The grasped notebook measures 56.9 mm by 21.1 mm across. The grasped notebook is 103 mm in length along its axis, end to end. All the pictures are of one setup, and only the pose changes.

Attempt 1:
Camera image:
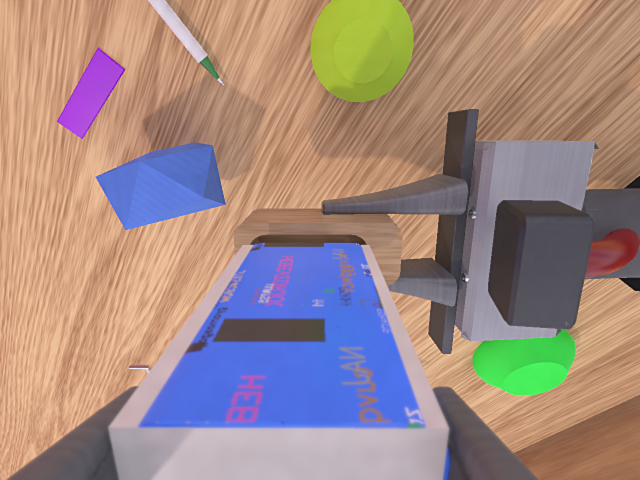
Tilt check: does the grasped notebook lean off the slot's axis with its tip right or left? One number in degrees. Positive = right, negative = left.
0
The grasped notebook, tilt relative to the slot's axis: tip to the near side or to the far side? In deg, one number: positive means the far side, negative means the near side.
0
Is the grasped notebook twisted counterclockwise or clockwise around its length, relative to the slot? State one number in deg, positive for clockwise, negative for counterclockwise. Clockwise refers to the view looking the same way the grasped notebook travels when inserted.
0
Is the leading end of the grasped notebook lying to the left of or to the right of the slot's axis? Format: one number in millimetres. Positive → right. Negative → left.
0.0

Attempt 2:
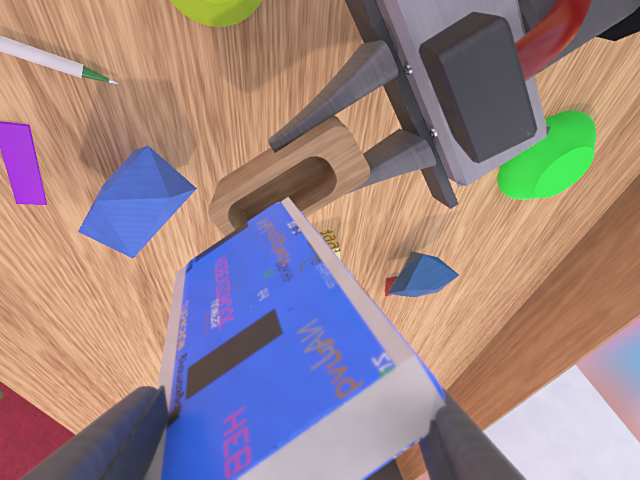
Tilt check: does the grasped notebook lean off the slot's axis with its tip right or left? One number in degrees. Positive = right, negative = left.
-9
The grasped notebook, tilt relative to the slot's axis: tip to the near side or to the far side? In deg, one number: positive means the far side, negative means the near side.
7
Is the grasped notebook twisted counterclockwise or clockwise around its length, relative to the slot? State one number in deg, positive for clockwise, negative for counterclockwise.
1
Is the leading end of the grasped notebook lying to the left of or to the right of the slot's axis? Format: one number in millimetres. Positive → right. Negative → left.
-15.4
